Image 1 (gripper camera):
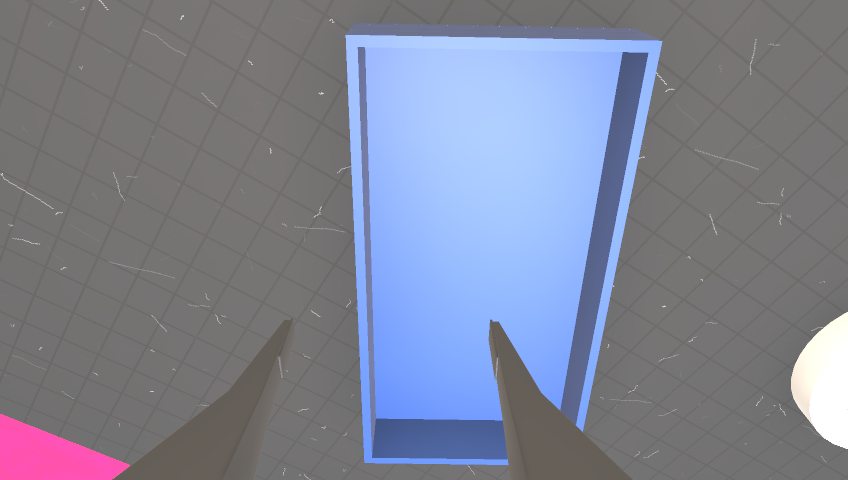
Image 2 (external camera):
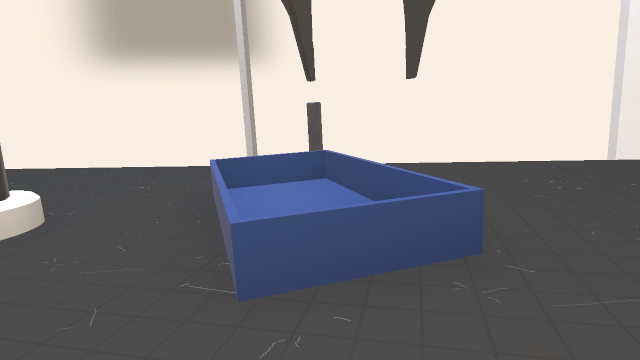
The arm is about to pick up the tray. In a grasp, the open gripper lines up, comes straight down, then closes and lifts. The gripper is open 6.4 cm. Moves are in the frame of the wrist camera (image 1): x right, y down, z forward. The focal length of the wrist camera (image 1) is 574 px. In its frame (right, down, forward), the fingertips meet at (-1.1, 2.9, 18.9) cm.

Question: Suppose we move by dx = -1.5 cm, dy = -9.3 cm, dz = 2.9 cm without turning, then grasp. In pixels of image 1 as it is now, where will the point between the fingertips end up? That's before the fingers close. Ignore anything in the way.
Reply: (357, 71)

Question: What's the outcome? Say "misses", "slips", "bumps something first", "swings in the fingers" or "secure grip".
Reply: secure grip

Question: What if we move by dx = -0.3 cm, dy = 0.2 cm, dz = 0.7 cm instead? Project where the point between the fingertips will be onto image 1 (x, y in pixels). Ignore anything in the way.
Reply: (383, 331)

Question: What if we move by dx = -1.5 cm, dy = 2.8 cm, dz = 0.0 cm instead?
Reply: (346, 415)
